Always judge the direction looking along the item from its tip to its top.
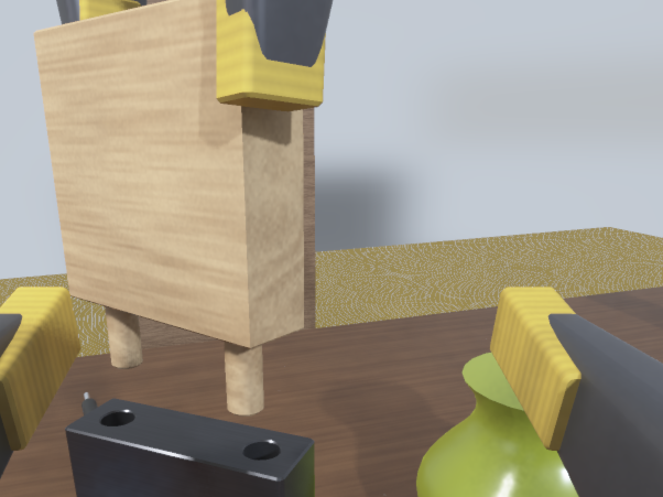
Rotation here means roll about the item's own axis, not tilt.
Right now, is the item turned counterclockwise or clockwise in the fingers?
clockwise

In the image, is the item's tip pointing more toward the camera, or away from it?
away
